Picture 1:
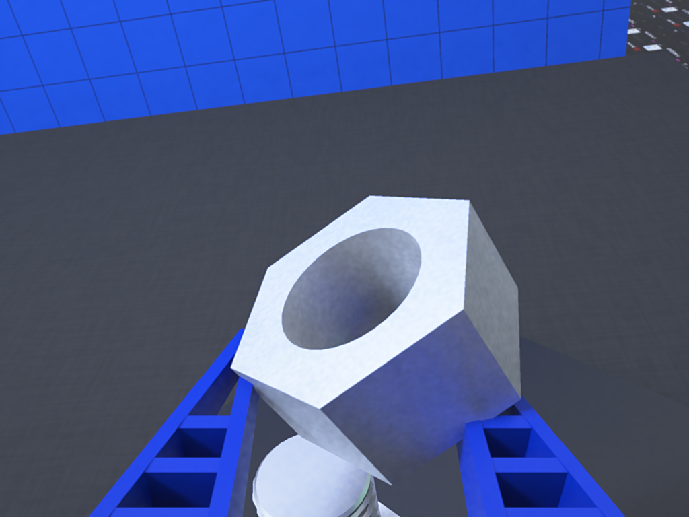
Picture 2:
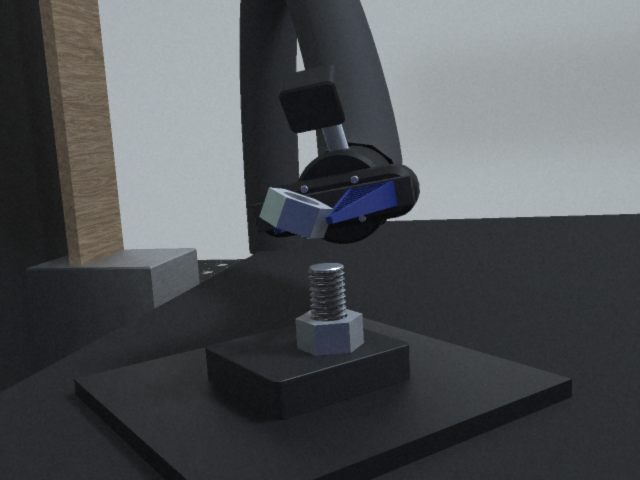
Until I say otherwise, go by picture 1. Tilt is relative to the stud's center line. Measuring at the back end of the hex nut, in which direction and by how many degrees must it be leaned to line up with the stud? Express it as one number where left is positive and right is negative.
-23°
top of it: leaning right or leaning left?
left
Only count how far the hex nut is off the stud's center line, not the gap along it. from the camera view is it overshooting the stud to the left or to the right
to the right
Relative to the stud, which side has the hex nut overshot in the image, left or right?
Right
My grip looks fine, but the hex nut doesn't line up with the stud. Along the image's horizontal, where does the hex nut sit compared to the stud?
To the right of it.
